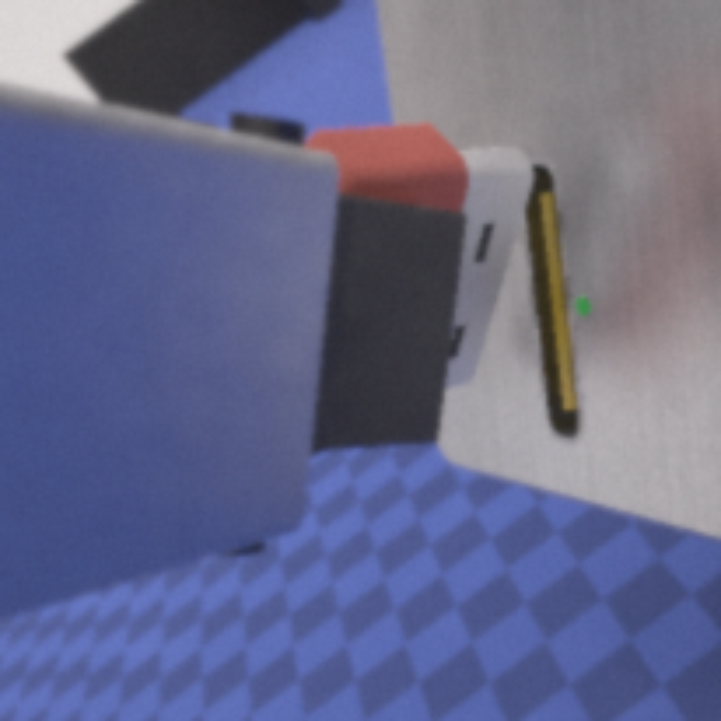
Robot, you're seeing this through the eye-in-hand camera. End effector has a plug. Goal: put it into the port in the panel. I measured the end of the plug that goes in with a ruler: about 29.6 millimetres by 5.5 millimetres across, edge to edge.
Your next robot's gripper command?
Turn the plug 36.4° counterclockwise, as seen from its rear end. Move the plug 4.6 mm down in the image and 3.7 mm towards the camera. Then slide it straight in.
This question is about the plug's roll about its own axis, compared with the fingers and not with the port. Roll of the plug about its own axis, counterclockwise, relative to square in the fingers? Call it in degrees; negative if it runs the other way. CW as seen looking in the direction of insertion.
-29.5
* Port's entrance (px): [551, 305]
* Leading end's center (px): [489, 273]
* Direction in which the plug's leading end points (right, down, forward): [0.81, -0.22, 0.55]
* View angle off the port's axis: 53.2°
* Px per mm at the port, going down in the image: 9.2
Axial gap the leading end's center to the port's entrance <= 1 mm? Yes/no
No
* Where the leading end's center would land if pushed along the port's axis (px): [524, 267]
